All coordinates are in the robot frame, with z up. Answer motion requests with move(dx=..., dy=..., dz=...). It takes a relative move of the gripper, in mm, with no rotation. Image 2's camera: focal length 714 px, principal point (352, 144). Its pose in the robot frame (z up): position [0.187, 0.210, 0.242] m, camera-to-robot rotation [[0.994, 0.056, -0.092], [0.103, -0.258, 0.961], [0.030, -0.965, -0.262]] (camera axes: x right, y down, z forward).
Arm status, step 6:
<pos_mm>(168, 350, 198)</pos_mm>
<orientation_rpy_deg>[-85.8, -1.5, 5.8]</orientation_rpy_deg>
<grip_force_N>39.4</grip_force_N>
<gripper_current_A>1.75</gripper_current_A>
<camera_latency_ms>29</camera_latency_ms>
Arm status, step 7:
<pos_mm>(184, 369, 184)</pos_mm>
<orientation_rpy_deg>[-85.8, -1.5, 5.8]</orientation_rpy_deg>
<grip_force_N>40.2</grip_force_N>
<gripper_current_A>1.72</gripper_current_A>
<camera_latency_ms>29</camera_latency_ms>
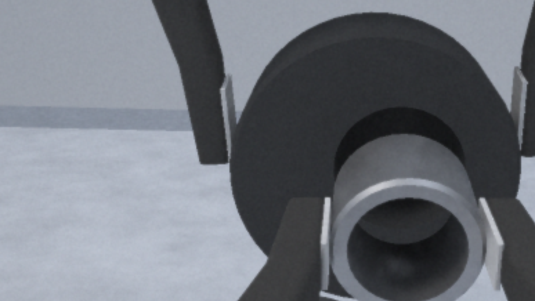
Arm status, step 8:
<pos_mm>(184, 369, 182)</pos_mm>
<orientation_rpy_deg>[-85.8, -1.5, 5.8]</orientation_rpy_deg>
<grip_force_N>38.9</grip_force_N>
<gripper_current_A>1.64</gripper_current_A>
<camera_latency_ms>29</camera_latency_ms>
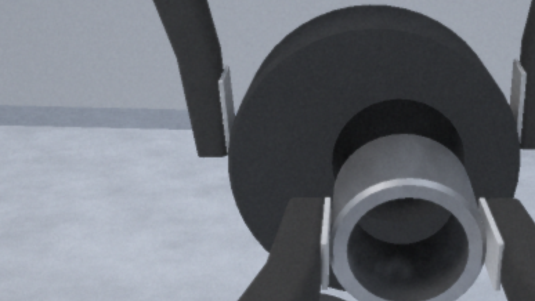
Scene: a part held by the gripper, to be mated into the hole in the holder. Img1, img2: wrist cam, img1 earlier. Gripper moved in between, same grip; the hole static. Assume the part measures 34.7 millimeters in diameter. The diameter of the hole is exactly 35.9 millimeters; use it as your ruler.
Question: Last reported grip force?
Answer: 38.9 N
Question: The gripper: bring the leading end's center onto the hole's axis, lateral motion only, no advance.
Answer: move(dx=0, dy=0, dz=4)
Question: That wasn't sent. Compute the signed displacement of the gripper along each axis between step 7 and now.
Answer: (0, 0, -2)
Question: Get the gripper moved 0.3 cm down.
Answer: move(dx=0, dy=0, dz=-3)
